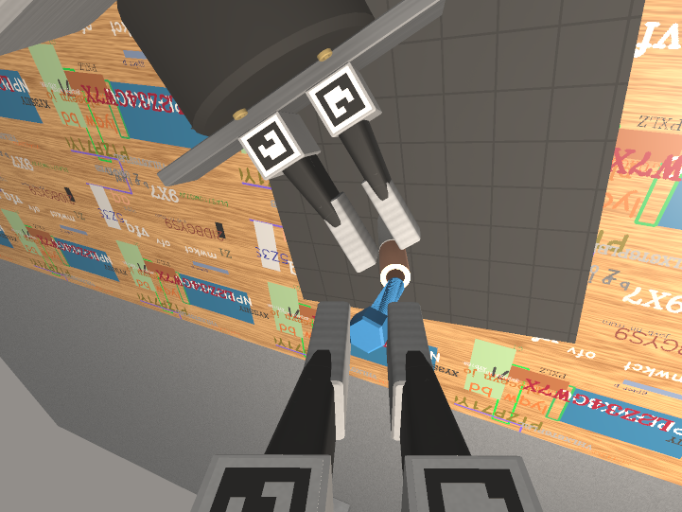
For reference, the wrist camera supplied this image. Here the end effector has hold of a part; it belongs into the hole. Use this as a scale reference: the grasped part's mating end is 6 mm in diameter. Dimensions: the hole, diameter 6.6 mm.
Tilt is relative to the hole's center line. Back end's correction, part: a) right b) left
a

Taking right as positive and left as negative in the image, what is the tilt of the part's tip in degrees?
17°

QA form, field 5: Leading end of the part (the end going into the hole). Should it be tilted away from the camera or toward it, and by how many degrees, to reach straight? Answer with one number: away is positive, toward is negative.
-9°
